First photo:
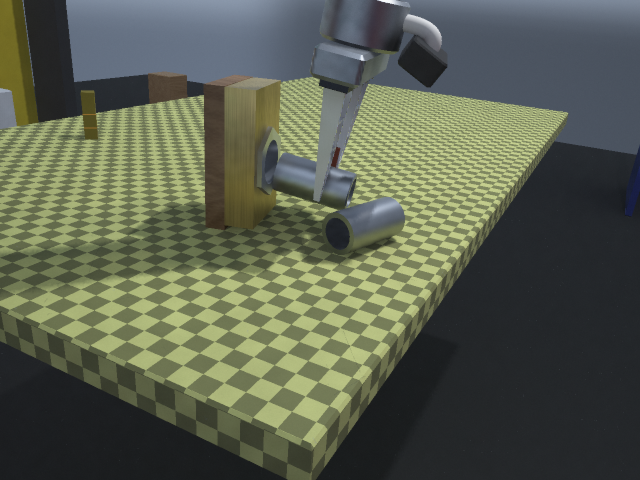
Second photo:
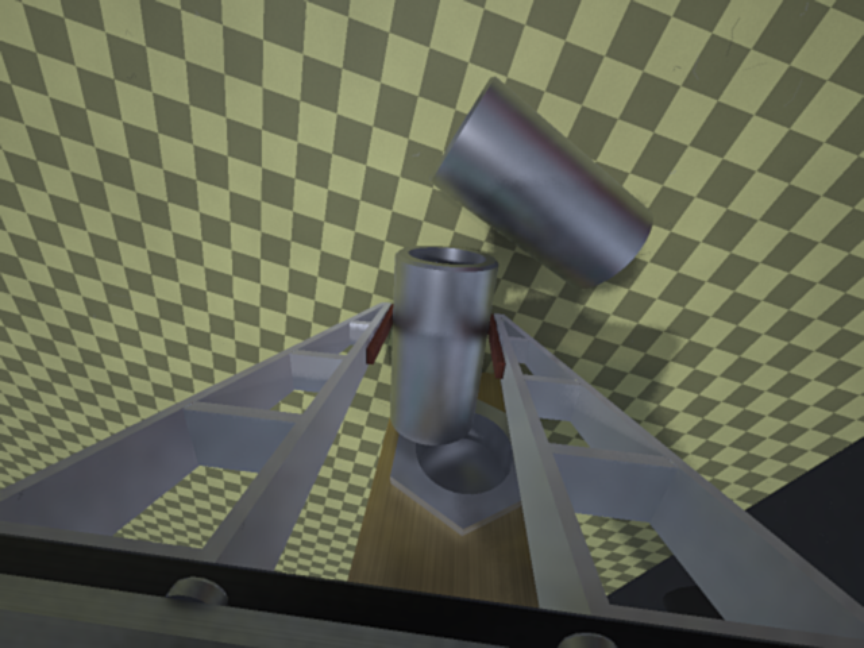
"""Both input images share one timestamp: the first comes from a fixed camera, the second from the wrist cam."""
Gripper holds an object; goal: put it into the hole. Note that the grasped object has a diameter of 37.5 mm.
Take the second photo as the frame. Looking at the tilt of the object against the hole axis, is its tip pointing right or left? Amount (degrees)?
2° left
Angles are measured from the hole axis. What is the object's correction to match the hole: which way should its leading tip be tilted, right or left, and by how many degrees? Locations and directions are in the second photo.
Right, 2 degrees
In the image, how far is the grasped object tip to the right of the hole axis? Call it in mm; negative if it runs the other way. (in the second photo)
-15
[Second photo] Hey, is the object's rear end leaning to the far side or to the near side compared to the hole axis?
Far side
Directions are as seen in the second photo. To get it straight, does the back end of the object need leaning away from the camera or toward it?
Toward the camera
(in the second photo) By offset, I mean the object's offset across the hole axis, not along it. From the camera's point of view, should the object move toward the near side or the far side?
Toward the near side.
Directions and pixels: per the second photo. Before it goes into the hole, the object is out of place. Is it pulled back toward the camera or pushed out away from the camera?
Pushed out
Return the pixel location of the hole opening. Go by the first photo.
(271, 161)
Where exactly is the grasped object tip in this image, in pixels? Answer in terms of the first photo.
(279, 171)
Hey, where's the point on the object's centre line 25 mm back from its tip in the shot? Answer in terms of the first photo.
(304, 178)
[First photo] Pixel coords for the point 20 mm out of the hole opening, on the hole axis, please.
(292, 164)
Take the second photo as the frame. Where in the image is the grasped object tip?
(431, 414)
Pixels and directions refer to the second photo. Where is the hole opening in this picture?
(464, 447)
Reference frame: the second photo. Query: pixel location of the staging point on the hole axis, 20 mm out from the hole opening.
(468, 414)
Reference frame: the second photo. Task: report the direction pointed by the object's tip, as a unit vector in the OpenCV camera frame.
[-0.08, 0.91, 0.40]
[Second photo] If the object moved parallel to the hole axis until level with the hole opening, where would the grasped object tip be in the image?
(431, 420)
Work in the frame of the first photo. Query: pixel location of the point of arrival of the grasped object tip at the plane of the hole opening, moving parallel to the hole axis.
(275, 170)
